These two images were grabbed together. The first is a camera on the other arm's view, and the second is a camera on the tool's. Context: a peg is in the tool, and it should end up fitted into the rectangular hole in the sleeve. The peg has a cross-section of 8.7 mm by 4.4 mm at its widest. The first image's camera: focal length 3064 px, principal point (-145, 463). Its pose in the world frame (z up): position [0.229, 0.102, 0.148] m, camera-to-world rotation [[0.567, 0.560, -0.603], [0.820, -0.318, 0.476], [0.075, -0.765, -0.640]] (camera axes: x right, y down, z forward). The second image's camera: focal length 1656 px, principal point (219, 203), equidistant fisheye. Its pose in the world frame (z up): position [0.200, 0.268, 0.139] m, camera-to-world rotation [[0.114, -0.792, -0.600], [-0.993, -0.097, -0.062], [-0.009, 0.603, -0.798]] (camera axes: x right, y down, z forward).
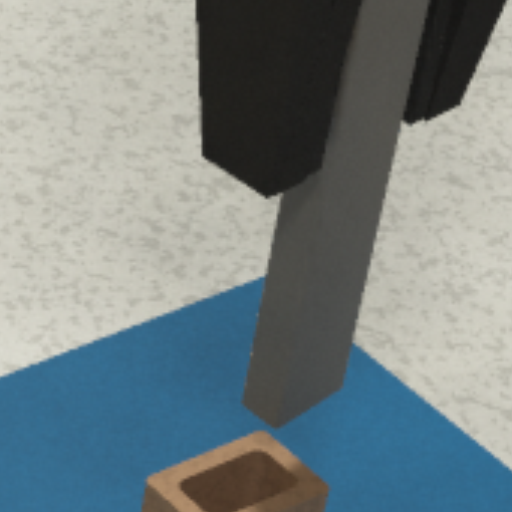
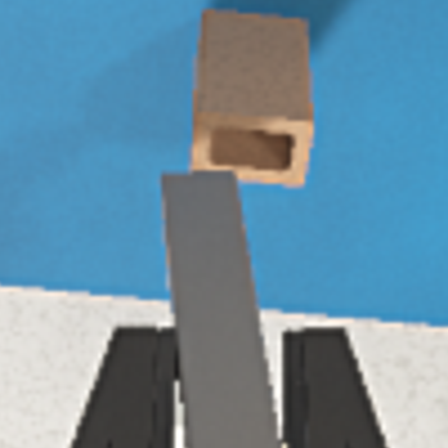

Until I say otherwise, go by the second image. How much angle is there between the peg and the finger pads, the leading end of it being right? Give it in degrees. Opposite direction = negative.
-5
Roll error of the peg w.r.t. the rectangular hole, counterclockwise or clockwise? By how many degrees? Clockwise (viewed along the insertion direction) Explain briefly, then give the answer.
Across its leading end, its midline runs from (160, 189) to (236, 185)
Matched to the rectangular hole, that would run from (160, 185) to (236, 189)
So it's rolled about 7° counterclockwise
Final answer: counterclockwise, 7°
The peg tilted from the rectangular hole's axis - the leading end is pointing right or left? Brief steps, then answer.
Leading end at (198, 187)
30 mm back along its center line: (220, 351)
If it were straight, that would be at (192, 366)
The difference has a component of 27.5 px right
At about 10.03 px/mm, that's 27.5 / 10.03 = 2.7 mm
Its tail end leans asin(2.7 / 30) = 5° that way, so its leading end points left
Final answer: left
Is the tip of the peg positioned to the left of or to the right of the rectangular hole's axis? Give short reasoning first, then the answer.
Leading end at (198, 187), rectangular hole at (251, 149)
Gap along the axis ≈ 6.5 mm
Pushed straight in, it lands at (199, 154)
Its miss has a component of 52.2 px left
Scale that way ≈ 8.54 px/mm
Offset = 52.2 / 8.54 = 6.1 mm
Final answer: left
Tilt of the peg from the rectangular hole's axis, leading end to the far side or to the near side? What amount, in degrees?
far side, 4°
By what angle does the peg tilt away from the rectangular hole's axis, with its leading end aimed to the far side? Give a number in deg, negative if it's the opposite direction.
+4
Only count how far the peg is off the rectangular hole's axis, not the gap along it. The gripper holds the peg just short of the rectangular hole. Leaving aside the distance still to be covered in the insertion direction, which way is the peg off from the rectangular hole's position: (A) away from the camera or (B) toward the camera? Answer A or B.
A
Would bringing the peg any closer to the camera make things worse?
No
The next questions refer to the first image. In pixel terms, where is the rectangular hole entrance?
(238, 483)
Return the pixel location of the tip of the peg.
(292, 393)
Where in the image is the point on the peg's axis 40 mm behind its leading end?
(369, 21)
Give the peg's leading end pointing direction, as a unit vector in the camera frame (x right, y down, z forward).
[-0.05, 0.69, 0.72]
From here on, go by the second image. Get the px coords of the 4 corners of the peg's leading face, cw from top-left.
(159, 172), (236, 169), (236, 201), (160, 205)
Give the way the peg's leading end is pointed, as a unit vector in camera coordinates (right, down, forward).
[-0.08, -0.55, 0.83]
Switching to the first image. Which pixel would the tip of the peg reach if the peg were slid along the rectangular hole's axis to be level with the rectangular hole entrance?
(279, 451)
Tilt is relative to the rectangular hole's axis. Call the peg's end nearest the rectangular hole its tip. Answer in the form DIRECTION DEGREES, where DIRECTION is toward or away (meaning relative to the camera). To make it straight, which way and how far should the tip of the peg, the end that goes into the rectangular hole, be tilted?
toward 6
